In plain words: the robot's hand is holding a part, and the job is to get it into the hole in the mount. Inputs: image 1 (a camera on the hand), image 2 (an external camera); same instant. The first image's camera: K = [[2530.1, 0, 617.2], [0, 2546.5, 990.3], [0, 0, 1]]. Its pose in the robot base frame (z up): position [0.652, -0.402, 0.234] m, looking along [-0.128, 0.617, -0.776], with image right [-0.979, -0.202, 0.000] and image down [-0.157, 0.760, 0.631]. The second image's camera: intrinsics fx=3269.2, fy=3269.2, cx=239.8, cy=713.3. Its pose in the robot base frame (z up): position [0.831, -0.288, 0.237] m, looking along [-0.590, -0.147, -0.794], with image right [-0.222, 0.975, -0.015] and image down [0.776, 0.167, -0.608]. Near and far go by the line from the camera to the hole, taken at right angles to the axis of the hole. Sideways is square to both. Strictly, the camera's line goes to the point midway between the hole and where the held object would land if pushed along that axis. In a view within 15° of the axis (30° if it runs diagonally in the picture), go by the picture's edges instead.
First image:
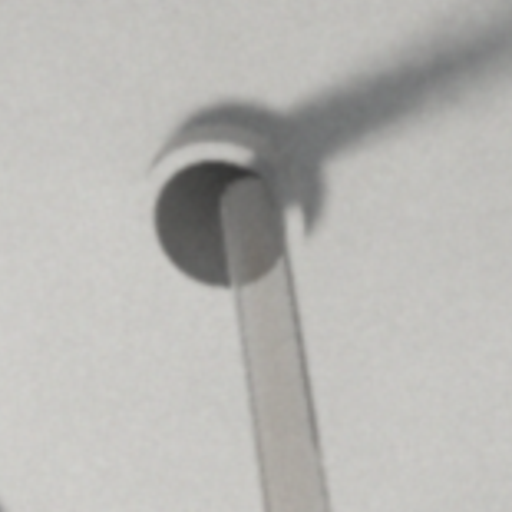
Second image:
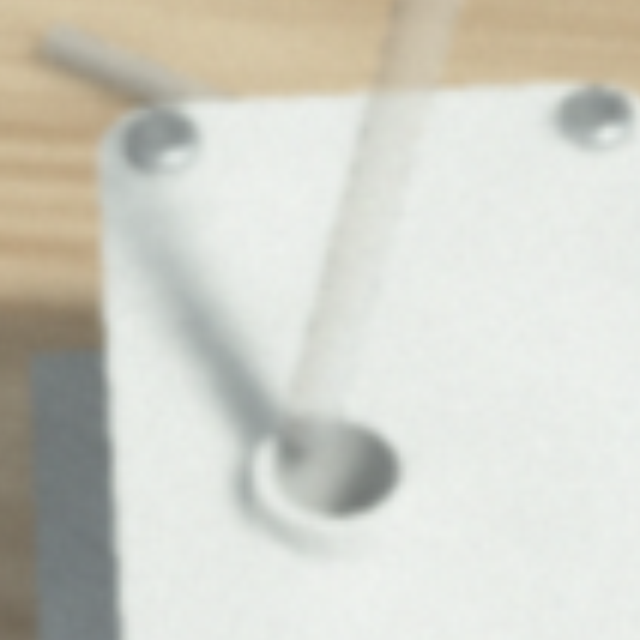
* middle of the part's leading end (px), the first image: [251, 204]
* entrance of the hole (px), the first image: [220, 224]
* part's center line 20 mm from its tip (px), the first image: [276, 371]
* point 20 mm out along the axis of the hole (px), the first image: [185, 339]
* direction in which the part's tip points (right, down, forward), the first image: [-0.18, -0.77, 0.61]
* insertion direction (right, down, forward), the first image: [0.00, -0.63, 0.78]
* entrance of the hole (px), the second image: [336, 468]
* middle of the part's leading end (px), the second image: [309, 431]
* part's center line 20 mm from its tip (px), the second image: [367, 217]
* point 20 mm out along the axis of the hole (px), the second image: [338, 283]
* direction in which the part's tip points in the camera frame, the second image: [-0.20, 0.72, 0.66]
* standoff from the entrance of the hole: 1.3 mm
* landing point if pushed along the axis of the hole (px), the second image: [309, 442]
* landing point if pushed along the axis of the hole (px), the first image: [253, 197]
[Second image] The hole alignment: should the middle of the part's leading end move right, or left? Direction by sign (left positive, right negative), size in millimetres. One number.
-2.1
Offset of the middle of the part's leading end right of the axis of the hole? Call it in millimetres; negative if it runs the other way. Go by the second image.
-2.1
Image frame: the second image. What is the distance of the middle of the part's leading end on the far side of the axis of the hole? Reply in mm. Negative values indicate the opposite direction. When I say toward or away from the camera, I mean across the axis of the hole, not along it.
2.7
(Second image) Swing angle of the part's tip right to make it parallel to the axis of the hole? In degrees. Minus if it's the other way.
12.2
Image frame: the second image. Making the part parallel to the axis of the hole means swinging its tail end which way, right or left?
left
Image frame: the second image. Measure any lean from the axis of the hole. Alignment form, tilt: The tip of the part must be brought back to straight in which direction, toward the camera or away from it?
The tip must be brought back 10.4° away from the camera.
